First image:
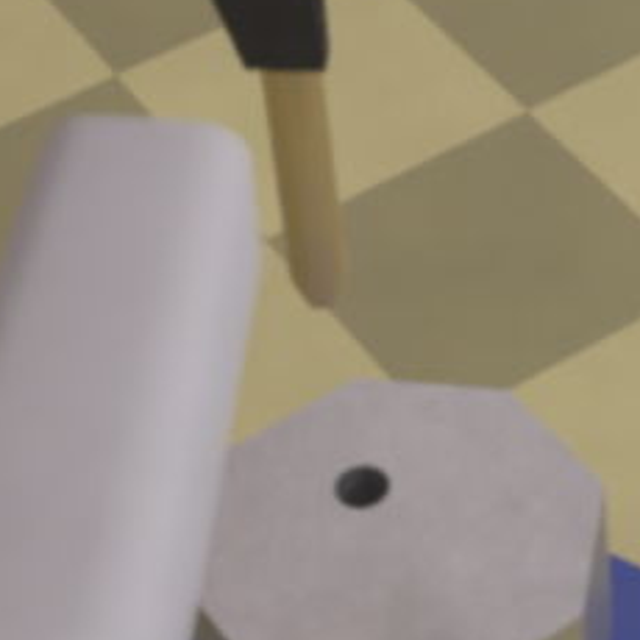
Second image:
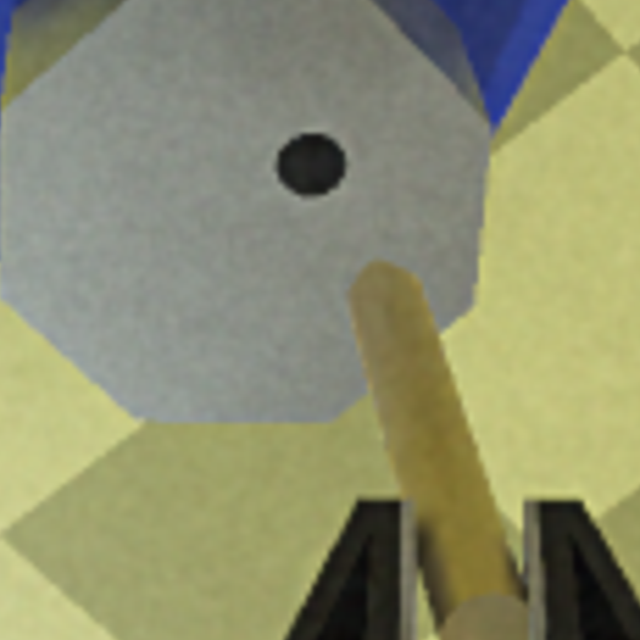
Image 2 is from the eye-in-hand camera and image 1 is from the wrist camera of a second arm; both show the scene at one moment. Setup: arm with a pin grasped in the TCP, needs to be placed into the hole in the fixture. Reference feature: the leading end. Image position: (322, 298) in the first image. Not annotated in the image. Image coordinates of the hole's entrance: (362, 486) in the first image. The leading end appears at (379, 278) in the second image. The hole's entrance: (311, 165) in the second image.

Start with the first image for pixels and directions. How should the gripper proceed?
Swing the pin's tail end 2° towards the camera, pivoting on its leading end. Shift the pin 1.3 mm right and 4.0 mm towards the camera. Then push it straight in.
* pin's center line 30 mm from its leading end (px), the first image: (293, 84)
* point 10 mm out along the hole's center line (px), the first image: (353, 429)
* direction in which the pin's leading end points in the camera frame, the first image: [0.02, 0.76, 0.65]
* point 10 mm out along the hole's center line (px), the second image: (319, 212)
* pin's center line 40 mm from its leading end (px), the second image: (463, 553)
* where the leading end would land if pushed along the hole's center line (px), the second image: (349, 141)
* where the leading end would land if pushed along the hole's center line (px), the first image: (347, 462)
